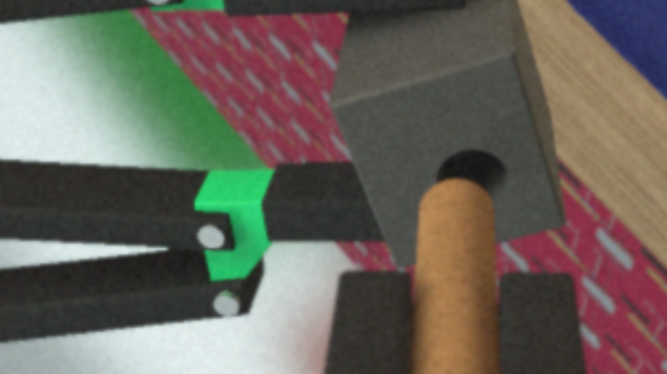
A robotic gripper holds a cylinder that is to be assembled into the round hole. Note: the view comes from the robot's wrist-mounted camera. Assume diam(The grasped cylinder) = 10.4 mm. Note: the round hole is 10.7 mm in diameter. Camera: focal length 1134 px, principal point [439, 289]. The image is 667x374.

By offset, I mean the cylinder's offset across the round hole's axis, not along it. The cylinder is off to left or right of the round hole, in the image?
Left

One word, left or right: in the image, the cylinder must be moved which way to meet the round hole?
right

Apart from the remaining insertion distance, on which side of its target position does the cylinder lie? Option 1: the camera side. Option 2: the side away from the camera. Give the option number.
1

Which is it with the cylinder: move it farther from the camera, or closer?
Move it farther from the camera, 0.8 mm.
